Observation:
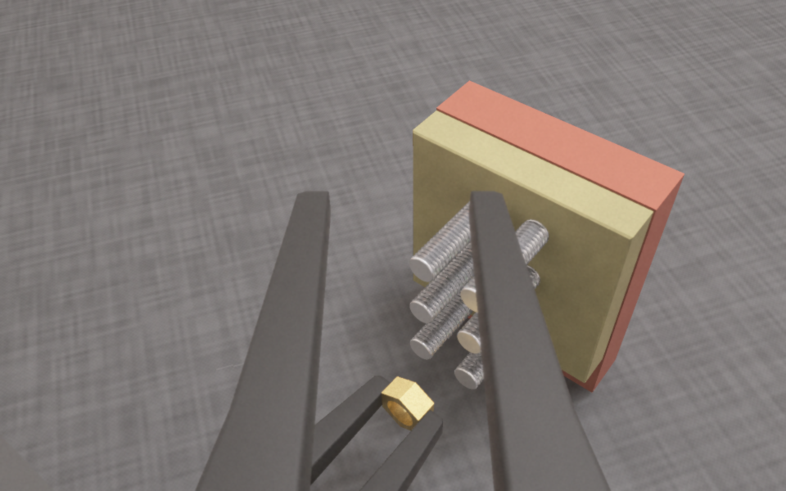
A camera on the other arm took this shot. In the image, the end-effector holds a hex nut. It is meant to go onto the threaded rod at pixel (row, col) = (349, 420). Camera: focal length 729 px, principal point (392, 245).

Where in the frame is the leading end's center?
(415, 396)
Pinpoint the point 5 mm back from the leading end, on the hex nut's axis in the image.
(404, 408)
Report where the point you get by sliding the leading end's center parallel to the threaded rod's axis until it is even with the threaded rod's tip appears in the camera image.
(443, 364)
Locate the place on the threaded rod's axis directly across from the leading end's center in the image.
(391, 380)
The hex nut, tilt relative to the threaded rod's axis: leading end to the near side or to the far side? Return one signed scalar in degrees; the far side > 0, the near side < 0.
-1
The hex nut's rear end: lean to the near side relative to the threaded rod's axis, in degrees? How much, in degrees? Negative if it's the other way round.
-1
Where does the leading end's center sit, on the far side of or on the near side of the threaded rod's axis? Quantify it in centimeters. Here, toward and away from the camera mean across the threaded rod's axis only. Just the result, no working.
0.33 cm to the near side
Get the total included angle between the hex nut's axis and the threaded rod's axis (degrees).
2
